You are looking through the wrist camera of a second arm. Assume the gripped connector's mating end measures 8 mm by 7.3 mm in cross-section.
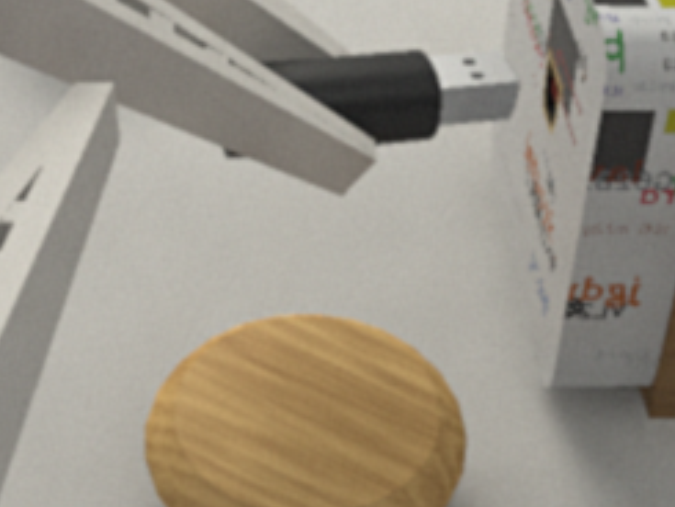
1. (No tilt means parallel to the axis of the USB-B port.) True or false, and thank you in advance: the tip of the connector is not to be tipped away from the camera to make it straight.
True
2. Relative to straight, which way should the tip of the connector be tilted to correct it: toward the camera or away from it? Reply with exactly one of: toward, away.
toward
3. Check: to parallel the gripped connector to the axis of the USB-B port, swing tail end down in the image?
No
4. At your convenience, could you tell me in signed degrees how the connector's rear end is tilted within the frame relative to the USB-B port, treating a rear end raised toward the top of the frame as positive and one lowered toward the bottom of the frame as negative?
-5°
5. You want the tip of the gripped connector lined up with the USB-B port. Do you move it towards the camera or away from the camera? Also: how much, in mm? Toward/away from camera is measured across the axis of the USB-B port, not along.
5 mm away
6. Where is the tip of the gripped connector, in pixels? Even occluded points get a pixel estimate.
[507, 87]
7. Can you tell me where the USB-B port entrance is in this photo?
[551, 95]
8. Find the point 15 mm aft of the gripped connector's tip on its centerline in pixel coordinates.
[407, 96]
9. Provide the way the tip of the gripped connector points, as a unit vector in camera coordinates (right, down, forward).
[0.95, -0.08, 0.29]
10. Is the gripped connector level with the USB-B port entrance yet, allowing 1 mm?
No
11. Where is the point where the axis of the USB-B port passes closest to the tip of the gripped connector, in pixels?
[500, 94]
